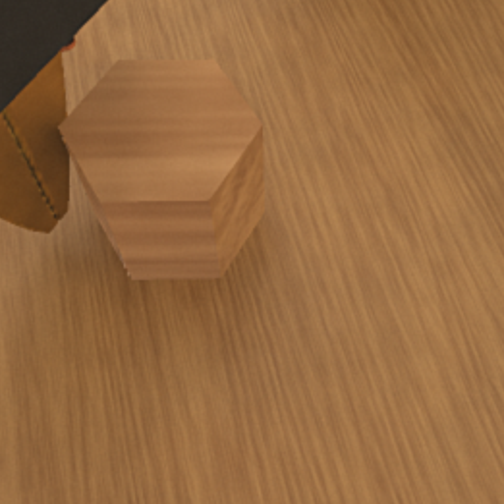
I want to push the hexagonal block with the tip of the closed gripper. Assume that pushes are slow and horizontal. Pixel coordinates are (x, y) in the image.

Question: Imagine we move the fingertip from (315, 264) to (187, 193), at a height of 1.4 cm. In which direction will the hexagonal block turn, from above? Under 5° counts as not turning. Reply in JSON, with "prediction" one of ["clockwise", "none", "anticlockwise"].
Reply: {"prediction": "none"}
